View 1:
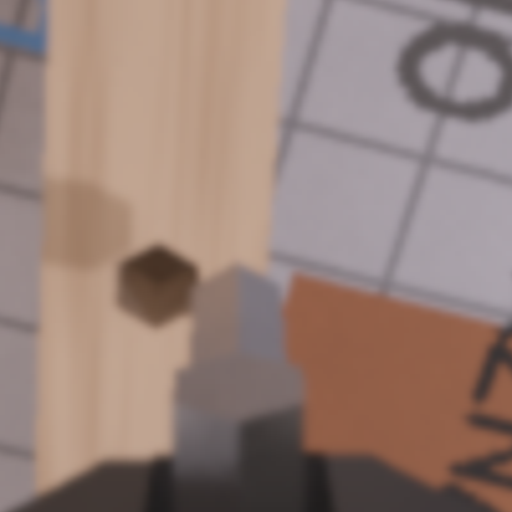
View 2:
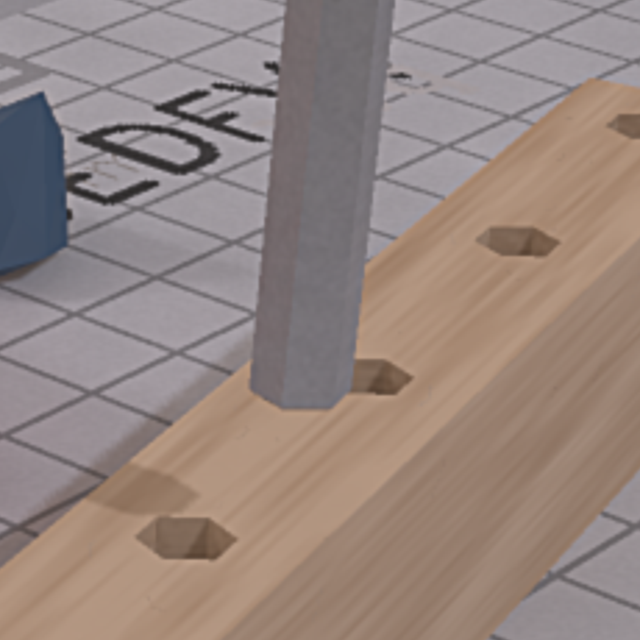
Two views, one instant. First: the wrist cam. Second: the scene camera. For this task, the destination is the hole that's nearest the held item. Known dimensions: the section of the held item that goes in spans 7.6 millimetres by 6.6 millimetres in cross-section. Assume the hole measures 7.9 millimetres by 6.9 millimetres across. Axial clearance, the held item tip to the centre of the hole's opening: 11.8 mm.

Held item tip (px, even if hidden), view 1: (237, 306)
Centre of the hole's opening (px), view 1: (157, 286)
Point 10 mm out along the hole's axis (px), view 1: (152, 340)
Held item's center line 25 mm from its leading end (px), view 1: (238, 473)
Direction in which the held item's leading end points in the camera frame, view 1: [-0.04, -0.28, 0.96]
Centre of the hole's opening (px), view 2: (186, 538)
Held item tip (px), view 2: (299, 394)
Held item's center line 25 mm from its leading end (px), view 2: (334, 62)
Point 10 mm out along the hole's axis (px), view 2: (195, 417)
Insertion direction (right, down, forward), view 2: [-0.01, 0.83, 0.55]
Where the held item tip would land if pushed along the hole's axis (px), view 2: (285, 537)
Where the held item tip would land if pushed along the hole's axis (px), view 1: (236, 244)
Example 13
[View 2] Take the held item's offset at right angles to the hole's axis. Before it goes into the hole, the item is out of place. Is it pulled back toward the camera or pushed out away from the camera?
Pushed out
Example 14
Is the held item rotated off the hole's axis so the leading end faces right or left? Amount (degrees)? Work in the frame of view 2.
Left, 0.3°
